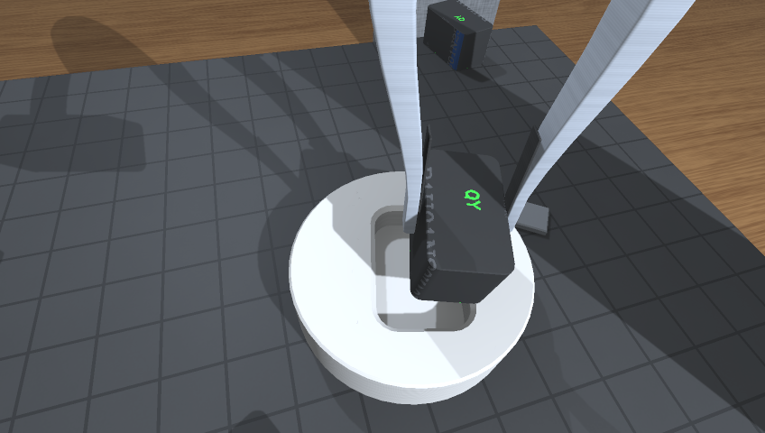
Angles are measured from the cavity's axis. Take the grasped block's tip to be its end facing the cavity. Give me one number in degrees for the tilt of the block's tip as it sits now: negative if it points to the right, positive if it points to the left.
+6°
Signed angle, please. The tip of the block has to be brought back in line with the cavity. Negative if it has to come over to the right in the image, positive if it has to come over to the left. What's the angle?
-6°
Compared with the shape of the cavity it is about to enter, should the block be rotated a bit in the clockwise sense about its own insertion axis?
No
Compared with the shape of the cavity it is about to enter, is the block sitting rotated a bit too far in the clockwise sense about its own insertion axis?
Yes
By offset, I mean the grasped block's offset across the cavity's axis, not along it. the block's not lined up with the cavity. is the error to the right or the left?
to the right
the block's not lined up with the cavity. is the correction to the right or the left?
to the left
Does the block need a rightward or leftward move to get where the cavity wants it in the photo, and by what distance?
Leftward, 7 mm
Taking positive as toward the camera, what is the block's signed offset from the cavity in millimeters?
-3 mm
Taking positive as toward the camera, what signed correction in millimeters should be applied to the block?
+3 mm
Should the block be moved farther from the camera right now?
No
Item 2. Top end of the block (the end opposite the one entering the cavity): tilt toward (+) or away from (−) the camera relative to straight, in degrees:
5°
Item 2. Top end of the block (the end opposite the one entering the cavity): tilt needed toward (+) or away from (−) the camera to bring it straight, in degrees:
-5°
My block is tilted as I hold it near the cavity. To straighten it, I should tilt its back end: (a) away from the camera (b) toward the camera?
a
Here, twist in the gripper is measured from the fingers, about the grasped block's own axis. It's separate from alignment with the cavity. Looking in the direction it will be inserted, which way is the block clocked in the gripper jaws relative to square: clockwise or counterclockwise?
Clockwise
